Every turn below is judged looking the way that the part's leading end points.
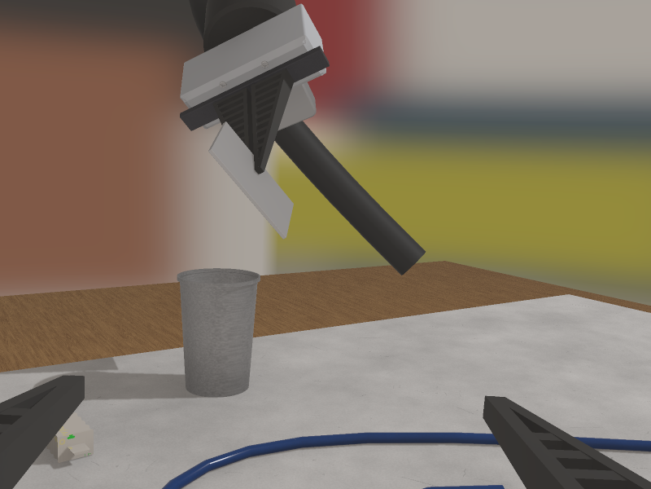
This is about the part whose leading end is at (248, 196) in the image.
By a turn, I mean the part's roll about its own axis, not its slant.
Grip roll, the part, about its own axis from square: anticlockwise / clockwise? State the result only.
clockwise
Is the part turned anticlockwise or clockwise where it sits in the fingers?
clockwise
